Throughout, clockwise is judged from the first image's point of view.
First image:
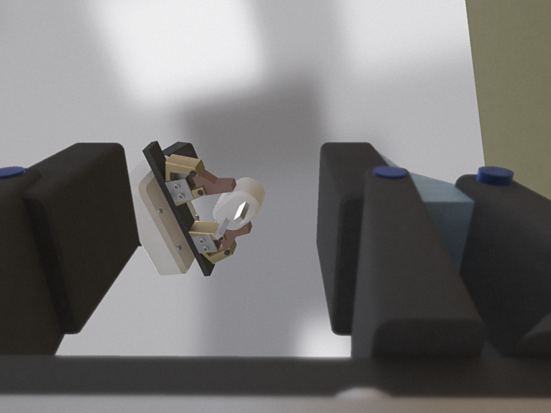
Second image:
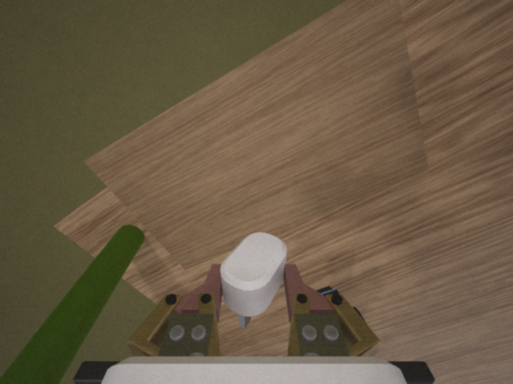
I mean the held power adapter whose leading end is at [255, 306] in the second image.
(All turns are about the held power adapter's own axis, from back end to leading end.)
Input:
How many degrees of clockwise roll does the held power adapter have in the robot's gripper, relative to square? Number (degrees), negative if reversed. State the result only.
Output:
-30

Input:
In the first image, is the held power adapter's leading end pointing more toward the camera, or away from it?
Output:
Toward
